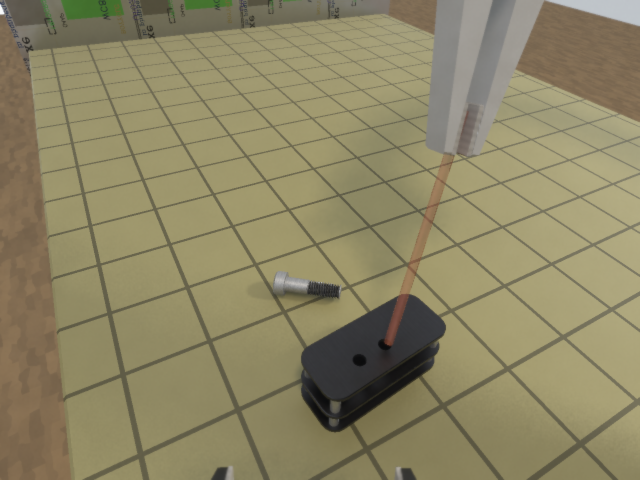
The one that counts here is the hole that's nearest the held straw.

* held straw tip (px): [388, 342]
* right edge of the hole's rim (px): [391, 346]
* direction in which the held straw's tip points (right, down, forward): [-0.23, 0.92, 0.32]
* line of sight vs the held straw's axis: 61°
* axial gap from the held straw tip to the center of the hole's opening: 5 mm
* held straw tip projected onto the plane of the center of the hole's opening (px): [387, 348]

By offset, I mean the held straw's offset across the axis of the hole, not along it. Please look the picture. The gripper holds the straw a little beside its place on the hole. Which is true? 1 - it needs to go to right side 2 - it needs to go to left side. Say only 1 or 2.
2

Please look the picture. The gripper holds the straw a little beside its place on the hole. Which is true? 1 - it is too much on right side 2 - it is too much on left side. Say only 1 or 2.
1

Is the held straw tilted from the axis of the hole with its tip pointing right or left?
left

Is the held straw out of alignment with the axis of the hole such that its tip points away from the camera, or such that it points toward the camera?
toward

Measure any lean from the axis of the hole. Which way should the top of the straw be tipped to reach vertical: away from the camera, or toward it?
toward

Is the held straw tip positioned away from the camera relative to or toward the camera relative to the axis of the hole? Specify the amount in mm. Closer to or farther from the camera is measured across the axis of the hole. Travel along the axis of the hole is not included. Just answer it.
2 mm toward

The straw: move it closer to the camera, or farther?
Farther
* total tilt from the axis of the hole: 25°
